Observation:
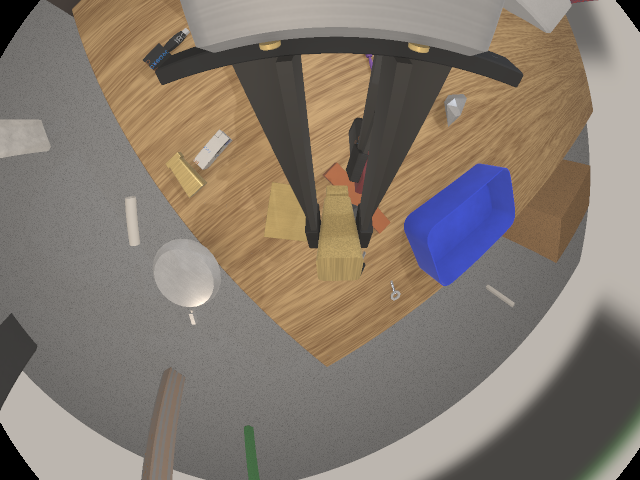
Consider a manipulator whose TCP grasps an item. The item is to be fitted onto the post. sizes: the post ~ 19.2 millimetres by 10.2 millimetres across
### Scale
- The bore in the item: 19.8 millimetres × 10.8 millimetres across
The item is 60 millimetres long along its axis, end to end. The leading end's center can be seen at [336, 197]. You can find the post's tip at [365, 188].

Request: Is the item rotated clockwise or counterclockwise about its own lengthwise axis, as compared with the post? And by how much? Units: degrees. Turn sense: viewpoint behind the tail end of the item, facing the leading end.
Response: counterclockwise, 16°

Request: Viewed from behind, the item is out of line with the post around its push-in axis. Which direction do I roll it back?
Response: Clockwise

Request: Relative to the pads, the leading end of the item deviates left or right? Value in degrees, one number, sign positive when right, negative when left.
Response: -1

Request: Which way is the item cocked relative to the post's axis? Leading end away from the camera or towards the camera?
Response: away

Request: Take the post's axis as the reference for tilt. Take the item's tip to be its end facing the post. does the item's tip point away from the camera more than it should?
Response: yes

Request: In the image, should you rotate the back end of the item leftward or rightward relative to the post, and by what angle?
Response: Leftward, 2°

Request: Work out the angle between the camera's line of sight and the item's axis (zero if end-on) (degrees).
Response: 44°

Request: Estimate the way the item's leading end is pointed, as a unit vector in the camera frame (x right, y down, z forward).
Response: [0.00, -0.82, 0.58]

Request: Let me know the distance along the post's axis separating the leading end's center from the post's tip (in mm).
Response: 8 mm

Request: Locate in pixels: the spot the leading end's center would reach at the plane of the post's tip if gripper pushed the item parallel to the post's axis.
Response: [336, 189]
